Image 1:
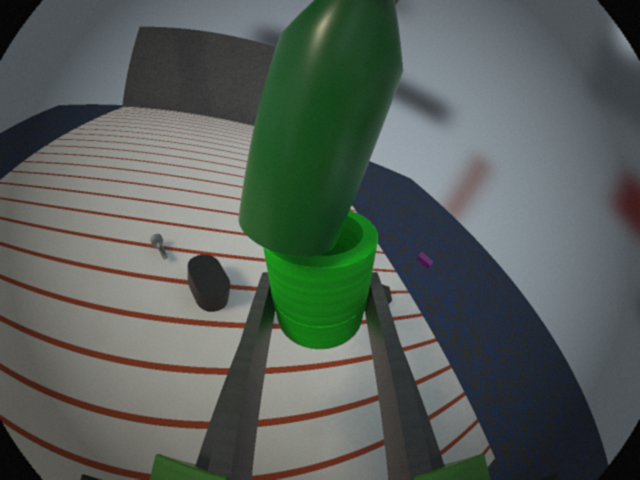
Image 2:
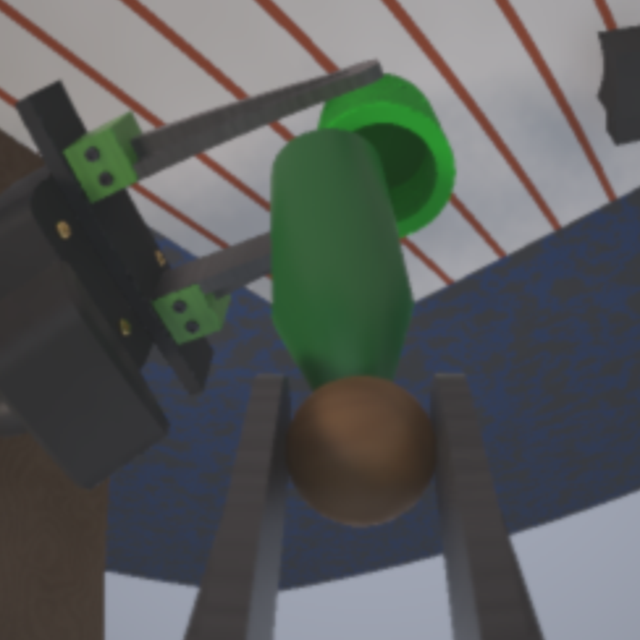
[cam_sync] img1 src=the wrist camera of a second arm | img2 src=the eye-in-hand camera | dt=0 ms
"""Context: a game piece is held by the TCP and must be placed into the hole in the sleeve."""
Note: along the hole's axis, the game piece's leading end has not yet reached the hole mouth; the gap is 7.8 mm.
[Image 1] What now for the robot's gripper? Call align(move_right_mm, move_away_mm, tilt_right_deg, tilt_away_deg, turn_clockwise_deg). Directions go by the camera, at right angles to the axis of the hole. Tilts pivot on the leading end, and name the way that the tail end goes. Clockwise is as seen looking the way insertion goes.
align(8.3, 10.2, -17, 1, 0)
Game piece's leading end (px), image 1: [288, 225]
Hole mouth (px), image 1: [320, 229]
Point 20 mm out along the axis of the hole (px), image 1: [320, 164]
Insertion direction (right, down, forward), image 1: [0.00, 0.83, 0.55]
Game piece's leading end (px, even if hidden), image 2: [326, 174]
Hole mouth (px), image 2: [382, 175]
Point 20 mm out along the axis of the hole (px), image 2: [386, 209]
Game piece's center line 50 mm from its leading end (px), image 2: [348, 356]
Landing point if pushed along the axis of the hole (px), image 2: [328, 162]
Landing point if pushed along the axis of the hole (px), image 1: [291, 251]
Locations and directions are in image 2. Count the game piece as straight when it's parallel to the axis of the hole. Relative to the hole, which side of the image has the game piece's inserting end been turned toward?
Left
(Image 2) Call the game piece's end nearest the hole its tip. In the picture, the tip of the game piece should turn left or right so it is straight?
right
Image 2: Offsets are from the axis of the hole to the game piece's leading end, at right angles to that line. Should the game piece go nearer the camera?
No
